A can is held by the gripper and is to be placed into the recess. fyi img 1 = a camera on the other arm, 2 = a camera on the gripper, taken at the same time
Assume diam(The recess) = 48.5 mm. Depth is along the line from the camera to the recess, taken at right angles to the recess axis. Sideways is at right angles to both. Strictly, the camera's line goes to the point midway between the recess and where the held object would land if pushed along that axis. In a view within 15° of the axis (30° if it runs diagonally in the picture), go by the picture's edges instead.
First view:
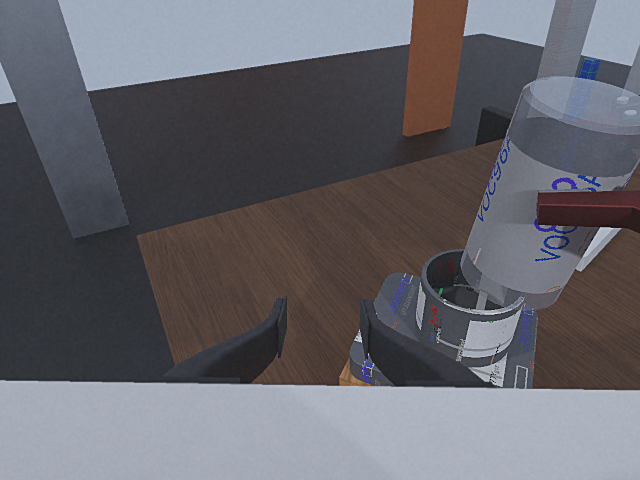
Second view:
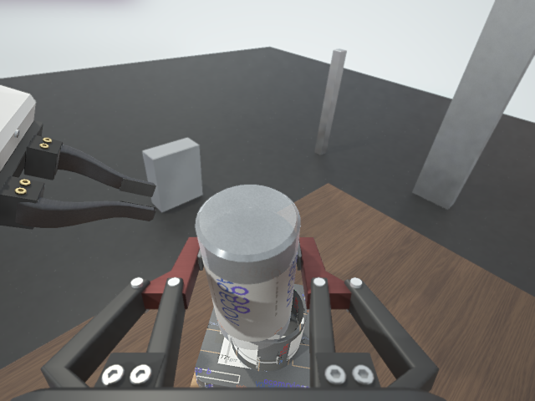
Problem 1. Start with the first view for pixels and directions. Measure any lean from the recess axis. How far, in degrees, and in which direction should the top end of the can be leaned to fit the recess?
7° to the left

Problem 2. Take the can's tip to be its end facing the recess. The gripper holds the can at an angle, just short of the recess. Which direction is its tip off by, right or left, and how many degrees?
Left, 7 degrees

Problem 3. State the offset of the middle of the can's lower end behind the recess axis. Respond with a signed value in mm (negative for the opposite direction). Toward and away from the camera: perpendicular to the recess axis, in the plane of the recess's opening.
-9

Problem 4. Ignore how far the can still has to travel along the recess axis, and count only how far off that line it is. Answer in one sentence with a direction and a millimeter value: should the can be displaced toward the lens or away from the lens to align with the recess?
It should be displaced 9 mm away from the lens.

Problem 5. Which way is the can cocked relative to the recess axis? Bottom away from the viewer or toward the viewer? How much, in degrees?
away, 3°

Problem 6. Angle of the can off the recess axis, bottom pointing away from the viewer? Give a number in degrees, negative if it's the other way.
3

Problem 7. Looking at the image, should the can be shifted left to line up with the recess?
Yes
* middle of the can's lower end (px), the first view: (507, 276)
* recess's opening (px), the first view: (472, 278)
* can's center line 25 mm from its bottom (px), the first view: (526, 237)
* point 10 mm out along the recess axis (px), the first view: (476, 263)
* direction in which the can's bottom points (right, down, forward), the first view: [-0.06, 0.76, 0.65]
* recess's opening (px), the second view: (269, 306)
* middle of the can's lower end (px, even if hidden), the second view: (254, 313)
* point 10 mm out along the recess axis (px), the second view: (270, 297)
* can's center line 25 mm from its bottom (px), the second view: (252, 293)
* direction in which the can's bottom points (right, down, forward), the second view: [0.00, 0.73, 0.68]
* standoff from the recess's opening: 13 mm
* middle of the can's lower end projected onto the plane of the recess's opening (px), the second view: (253, 324)
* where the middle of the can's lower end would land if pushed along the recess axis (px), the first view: (502, 296)
